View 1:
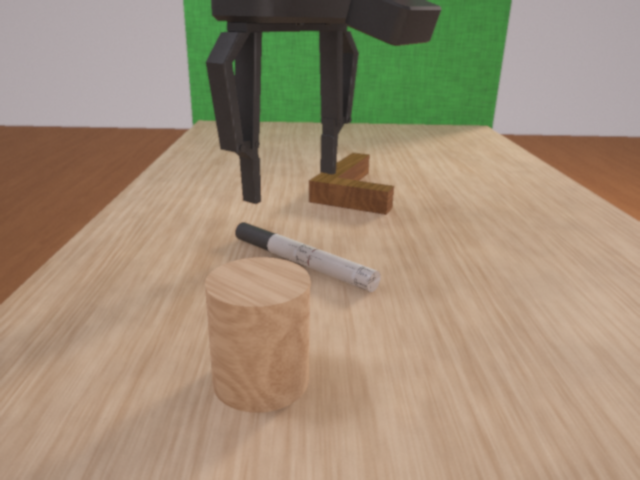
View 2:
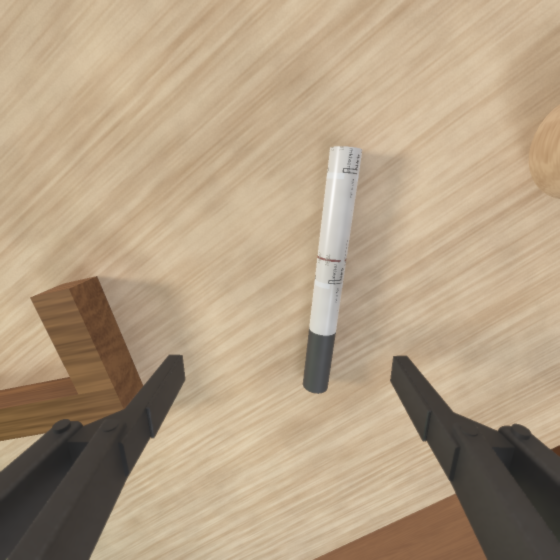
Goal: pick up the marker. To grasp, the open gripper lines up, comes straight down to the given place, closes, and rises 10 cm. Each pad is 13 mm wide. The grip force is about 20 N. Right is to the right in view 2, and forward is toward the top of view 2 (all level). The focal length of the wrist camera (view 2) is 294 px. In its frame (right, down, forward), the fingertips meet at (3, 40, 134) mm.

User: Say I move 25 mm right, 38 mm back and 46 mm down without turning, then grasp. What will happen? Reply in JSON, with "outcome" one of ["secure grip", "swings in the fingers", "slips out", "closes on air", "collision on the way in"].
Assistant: {"outcome": "secure grip"}

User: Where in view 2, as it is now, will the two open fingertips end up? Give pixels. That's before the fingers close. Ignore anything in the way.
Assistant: (251, 376) and (398, 378)

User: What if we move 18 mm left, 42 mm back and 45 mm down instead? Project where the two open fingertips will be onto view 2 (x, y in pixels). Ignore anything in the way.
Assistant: (185, 383) and (331, 384)

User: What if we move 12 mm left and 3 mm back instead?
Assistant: (159, 371) and (364, 373)
